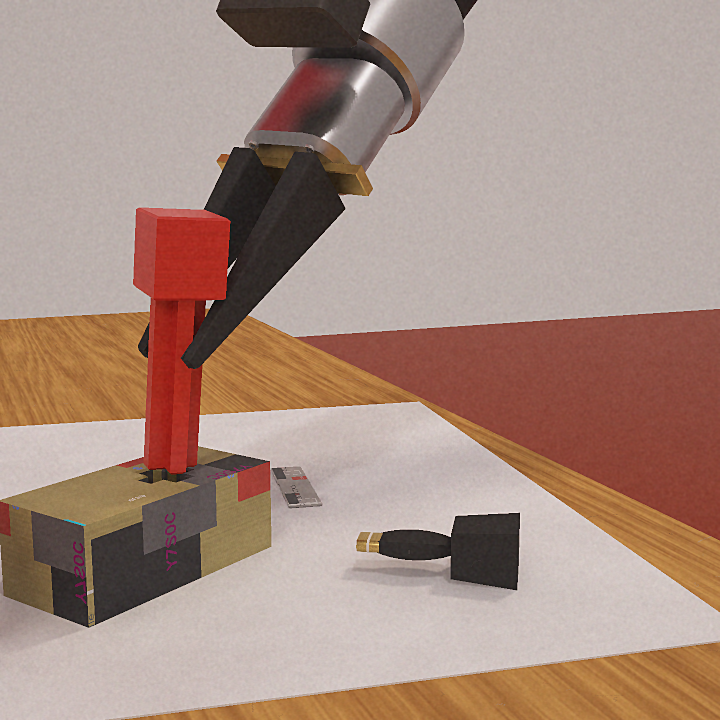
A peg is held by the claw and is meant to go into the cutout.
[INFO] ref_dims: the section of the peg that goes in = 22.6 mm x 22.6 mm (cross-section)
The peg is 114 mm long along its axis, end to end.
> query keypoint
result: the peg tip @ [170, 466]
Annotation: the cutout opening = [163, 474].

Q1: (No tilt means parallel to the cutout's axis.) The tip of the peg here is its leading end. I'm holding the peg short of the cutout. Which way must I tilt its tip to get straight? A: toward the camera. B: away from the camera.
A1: A
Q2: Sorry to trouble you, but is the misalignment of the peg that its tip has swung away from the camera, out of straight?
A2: Yes
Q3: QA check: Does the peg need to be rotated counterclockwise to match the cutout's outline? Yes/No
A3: Yes
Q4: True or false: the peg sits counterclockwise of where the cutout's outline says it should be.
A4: False.
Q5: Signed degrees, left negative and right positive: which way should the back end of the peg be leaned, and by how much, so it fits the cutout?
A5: -5°
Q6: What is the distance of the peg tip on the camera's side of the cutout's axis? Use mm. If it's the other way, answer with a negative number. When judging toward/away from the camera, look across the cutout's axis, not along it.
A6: 2.1
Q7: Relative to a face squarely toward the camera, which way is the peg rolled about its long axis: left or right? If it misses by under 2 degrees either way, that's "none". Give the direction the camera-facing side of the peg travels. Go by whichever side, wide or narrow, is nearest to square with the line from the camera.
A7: Right
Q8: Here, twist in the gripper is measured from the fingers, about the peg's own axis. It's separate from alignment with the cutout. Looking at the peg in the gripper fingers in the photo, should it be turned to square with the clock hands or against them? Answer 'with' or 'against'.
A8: against
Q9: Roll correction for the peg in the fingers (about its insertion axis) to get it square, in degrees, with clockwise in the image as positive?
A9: -27°
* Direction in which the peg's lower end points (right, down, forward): [-0.09, 0.97, 0.23]
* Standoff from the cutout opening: 4.0 mm
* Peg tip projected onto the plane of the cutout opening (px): [170, 475]
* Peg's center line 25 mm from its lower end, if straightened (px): [168, 412]
